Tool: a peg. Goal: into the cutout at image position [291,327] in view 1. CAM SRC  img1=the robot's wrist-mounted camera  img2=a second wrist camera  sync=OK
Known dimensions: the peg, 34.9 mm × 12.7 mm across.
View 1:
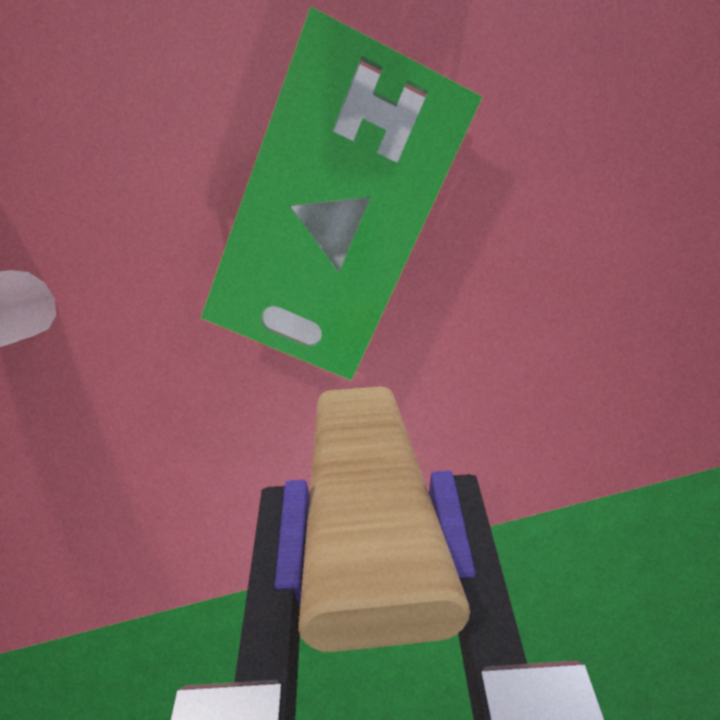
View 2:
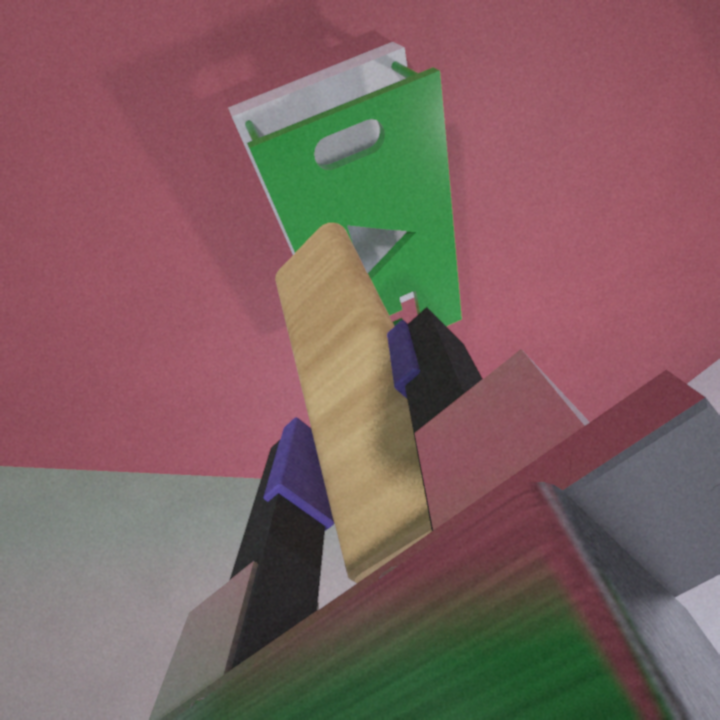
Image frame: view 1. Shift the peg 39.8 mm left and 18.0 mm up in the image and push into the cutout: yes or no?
No. Swing the peg's tail end 3° left, pivoting on its tip. Turn it 27° clockwise, as seen from its tail end. Then make that move, and guide it straight in.
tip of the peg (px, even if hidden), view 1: (355, 400)
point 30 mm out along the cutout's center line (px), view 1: (283, 338)
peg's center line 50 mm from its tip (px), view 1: (363, 458)
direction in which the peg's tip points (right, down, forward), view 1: [-0.07, -0.29, 0.95]
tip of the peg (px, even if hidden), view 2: (310, 257)
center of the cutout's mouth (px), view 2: (350, 145)
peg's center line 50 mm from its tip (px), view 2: (341, 343)
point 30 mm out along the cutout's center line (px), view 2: (369, 167)
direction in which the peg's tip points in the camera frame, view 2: [-0.27, -0.68, 0.68]
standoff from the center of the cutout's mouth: 79.2 mm
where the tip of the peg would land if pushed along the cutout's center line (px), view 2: (271, 177)
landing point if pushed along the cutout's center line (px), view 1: (355, 354)
